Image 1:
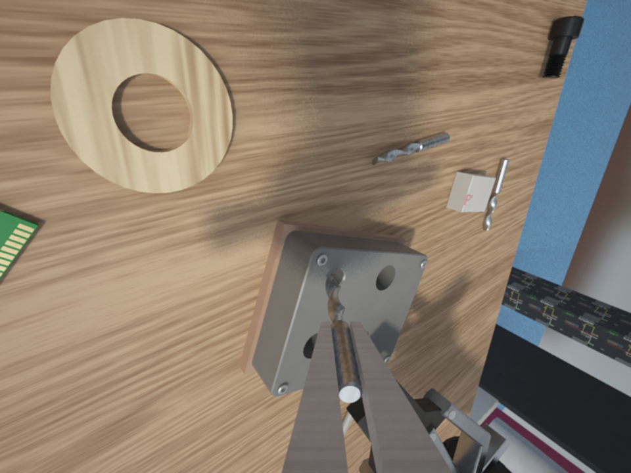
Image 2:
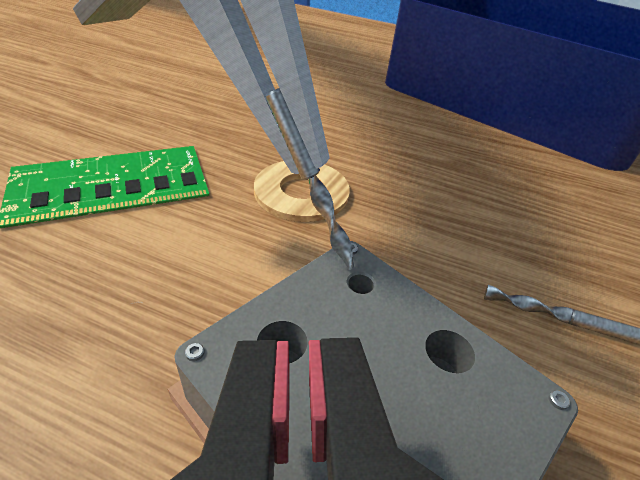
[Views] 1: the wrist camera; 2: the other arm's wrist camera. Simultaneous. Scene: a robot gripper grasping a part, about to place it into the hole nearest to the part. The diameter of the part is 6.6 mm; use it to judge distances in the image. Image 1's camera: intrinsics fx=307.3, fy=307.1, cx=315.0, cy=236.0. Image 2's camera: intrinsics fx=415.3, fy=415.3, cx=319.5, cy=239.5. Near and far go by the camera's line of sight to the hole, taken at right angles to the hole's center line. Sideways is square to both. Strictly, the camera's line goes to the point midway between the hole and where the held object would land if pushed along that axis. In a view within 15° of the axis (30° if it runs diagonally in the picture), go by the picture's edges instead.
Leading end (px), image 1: (332, 280)
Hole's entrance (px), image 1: (337, 278)
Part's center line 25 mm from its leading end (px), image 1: (336, 311)
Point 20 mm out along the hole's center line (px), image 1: (367, 299)
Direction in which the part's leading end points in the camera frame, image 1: [-0.02, -0.32, 0.95]
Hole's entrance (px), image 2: (361, 282)
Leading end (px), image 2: (350, 265)
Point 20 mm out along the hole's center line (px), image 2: (370, 240)
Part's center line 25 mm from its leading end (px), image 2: (322, 201)
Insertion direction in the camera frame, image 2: [-0.08, 0.73, 0.67]
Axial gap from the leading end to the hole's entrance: 3.2 mm
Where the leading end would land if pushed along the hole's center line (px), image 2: (349, 271)
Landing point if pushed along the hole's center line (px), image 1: (327, 277)
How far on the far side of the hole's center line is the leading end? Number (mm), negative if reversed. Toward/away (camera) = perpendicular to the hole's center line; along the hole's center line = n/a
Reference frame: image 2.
3.9
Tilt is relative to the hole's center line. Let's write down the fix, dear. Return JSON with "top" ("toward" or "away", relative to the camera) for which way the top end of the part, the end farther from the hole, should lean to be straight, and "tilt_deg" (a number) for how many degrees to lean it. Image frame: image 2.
{"top": "toward", "tilt_deg": 16}
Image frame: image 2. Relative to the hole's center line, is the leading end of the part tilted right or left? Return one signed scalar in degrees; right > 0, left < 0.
31
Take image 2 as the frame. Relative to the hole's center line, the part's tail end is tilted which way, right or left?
Left
